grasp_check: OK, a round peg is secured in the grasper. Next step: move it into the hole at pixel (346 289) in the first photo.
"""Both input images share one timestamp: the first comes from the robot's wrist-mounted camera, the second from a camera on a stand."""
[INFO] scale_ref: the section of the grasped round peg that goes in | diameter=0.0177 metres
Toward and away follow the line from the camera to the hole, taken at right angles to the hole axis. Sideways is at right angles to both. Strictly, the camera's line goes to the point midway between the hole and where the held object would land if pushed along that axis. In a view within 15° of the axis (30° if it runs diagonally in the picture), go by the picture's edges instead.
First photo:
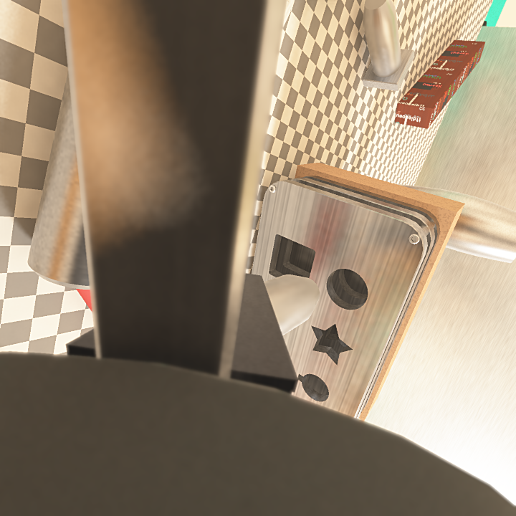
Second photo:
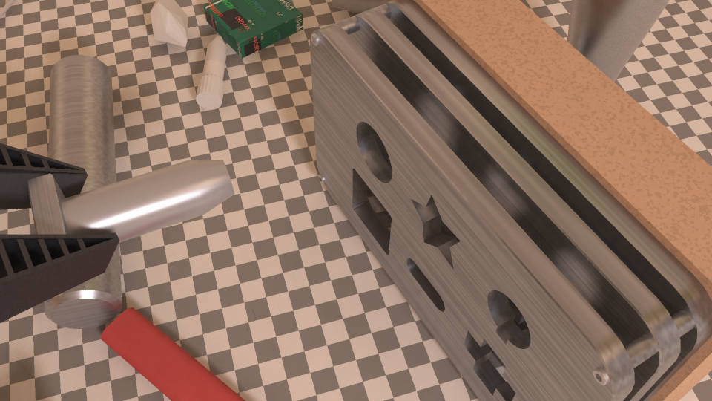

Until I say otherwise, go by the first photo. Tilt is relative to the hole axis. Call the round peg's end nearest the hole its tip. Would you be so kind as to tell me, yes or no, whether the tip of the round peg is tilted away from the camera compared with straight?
Yes

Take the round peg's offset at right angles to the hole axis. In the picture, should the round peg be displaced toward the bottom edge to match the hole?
Yes

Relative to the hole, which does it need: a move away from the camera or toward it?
away

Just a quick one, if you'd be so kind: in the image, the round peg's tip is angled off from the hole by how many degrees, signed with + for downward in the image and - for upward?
+4°

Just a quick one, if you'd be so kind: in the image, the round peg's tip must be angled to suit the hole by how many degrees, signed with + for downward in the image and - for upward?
-4°
